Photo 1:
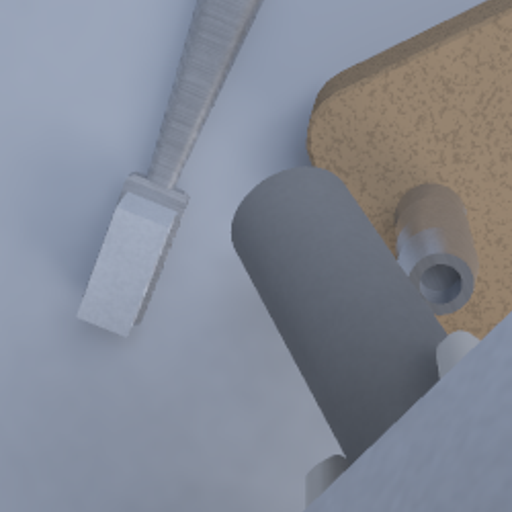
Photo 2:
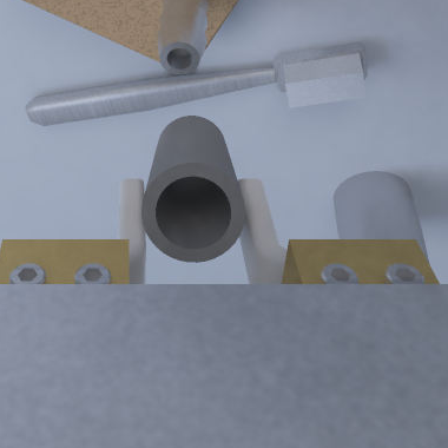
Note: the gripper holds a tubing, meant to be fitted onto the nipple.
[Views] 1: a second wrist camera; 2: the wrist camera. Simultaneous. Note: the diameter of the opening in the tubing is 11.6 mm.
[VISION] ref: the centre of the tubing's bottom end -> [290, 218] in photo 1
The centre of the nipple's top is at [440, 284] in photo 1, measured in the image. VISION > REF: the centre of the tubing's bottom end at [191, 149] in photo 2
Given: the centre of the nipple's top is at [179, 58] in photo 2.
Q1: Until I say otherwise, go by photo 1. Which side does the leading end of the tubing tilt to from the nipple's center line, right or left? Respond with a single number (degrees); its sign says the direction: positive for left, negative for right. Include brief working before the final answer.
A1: Leading end at [290, 218]
30 mm back along its center line: [389, 382]
If it were straight, that would be at [270, 305]
The difference has a component of 117.5 px right
At about 9.62 px/mm, that's 117.5 / 9.62 = 12.2 mm
Its tail end leans asin(12.2 / 30) = 24° that way, so its leading end points left
Answer: 24

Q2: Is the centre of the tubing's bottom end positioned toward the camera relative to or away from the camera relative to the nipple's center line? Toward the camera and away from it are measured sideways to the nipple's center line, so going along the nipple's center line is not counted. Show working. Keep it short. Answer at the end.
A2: Photo 1: leading end at [290, 218], nipple at [440, 284]
Photo 2: leading end at [191, 149], nipple at [179, 58]
Let g be the gap along the axis, d the offset away from photo 1's camera, and s the offset to the right in photo 1
s ≈ -19.3 mm
In photo 1 it looks -11.1 mm out along the axis: 0.35 g + 0.92 d + 0.17 s = -11.1
In photo 2 it looks 20.5 mm out along the axis: 0.58 g - 0.54 d - 0.61 s = 20.5
Solving: g = 5.3 mm, d = -10.5 mm
Answer: Toward
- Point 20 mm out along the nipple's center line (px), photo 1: [450, 344]
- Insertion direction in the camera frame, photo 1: [0.05, -0.36, 0.93]
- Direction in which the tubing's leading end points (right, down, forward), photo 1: [-0.36, -0.64, 0.68]
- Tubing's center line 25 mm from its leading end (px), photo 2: [192, 173]
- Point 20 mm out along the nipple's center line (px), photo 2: [173, 118]
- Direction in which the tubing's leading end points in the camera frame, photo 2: [0.09, -0.16, 0.98]
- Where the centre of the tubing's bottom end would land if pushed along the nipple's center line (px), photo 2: [192, 134]
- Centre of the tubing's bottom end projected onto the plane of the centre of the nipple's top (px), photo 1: [293, 206]
